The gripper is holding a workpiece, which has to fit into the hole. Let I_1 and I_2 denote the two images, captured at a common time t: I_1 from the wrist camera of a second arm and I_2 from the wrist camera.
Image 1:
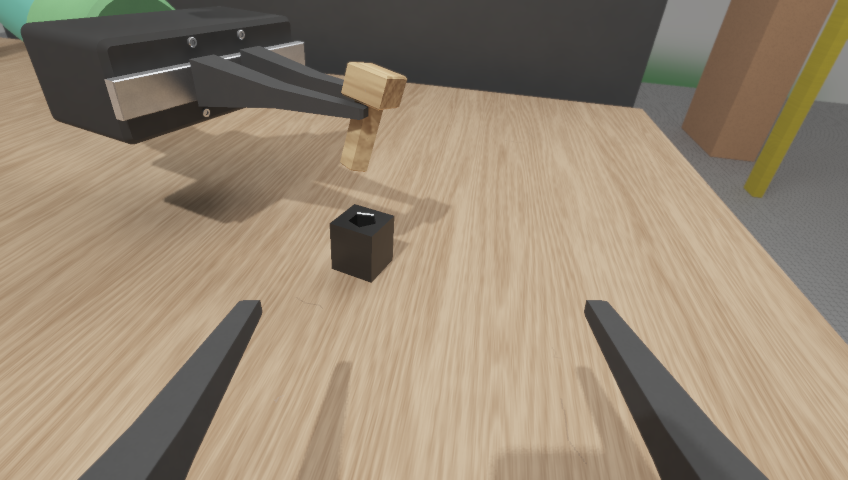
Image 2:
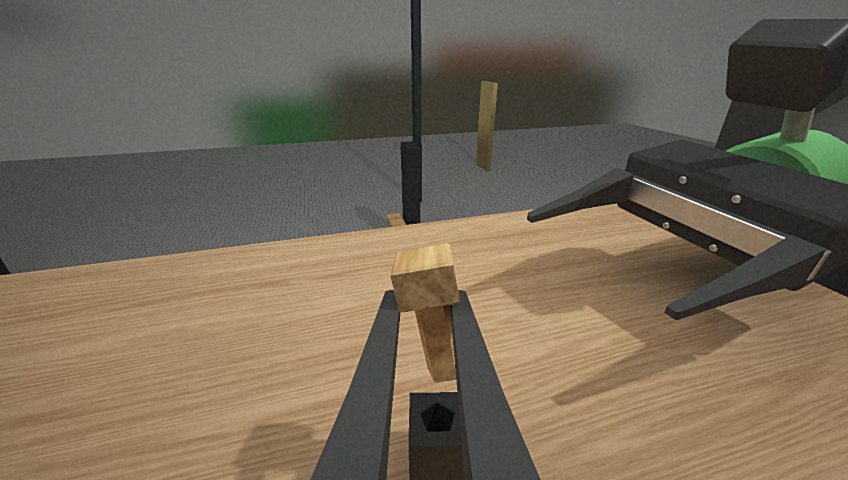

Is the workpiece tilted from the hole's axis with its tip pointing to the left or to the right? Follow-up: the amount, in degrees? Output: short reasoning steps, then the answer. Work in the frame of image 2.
Tip at (445, 372)
50 mm back along its center line: (422, 258)
If it were straight, that would be at (449, 266)
The difference has a component of 28.5 px to the left
At about 2.85 px/mm, that's 28.5 / 2.85 = 10.0 mm
Its tail end leans asin(10.0 / 50) = 12° that way, so its tip points to the right
Answer: 12° right
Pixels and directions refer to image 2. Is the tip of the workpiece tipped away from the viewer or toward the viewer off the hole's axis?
Toward
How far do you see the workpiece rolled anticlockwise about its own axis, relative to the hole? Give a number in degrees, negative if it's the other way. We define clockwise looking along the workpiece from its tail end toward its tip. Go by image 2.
-1
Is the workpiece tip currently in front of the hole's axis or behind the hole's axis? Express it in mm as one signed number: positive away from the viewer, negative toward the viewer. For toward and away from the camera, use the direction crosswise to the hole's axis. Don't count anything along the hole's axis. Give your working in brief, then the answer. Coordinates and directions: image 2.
Image 2: tip at (445, 372), hole at (437, 417)
Image 1: tip at (354, 166), hole at (362, 219)
Let g be the gap along the axis, d the offset away from image 2's camera, and s the offset to the right in image 2
s ≈ 2.9 mm
In image 2 it looks 16.4 mm out along the axis: 0.59 g + 0.81 d - 0.01 s = 16.4
In image 1 it looks 27.5 mm out along the axis: 0.86 g - 0.3 d - 0.42 s = 27.5
Solving: g = 32.3 mm, d = -3.2 mm
Answer: -3.2
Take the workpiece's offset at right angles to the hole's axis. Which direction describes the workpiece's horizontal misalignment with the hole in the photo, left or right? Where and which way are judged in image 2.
Right
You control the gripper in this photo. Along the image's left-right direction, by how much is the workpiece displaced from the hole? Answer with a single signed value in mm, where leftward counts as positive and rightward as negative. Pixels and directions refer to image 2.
-2.9 mm
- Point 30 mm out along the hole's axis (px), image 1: (362, 170)
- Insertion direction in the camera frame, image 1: [-0.07, 0.84, 0.54]
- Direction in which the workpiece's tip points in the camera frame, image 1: [-0.30, 0.85, 0.43]
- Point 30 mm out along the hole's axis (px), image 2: (438, 369)
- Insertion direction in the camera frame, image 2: [0.00, 0.89, 0.46]
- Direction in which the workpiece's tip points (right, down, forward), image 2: [0.19, 0.94, 0.30]
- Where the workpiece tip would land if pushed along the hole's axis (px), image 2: (443, 424)
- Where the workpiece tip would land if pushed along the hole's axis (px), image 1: (354, 219)
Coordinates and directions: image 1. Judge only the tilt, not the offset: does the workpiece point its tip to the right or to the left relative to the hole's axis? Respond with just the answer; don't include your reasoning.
Left
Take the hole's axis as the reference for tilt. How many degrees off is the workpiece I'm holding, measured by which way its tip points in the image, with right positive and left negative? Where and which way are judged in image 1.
-14°
